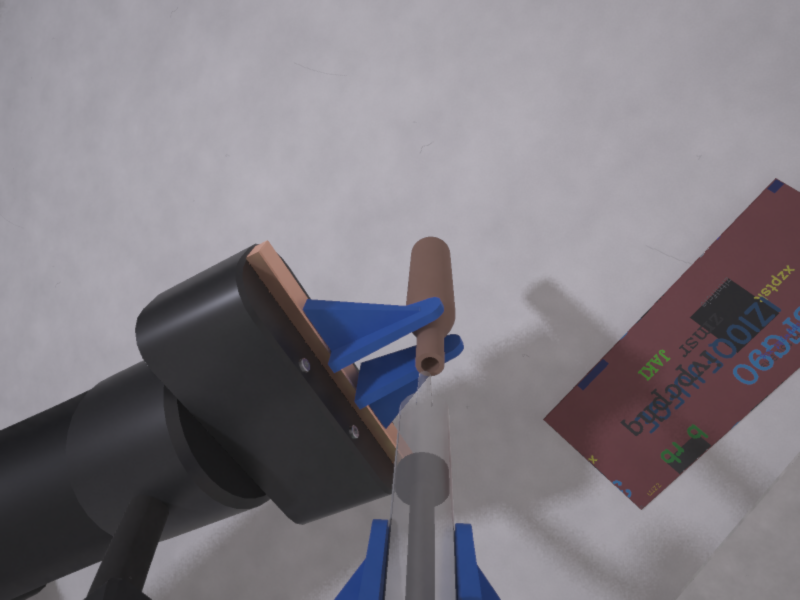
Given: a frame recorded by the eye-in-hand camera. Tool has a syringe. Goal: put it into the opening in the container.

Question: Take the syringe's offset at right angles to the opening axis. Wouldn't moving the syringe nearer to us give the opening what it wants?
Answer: Yes
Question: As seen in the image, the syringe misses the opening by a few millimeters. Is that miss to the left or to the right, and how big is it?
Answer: To the left, 1.7 mm
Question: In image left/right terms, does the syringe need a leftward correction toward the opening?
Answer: No
